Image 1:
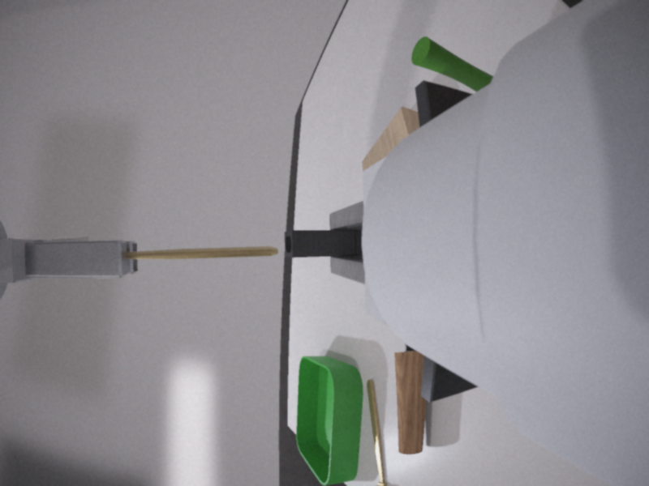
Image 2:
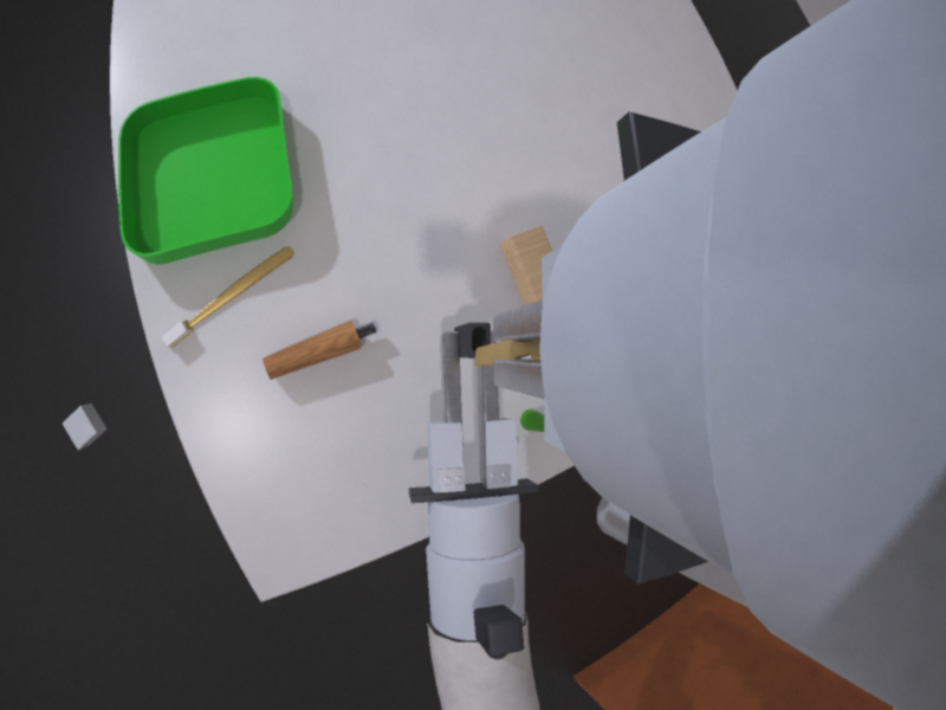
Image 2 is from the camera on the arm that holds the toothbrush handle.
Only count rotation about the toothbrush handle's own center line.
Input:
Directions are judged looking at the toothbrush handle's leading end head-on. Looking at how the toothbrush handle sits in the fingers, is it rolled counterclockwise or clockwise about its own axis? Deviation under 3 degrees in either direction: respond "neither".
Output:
counterclockwise
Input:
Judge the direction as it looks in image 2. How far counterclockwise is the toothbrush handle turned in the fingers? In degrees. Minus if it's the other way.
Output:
-9
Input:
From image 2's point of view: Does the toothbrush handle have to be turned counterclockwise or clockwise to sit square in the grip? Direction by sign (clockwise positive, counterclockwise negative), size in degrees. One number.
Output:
-9
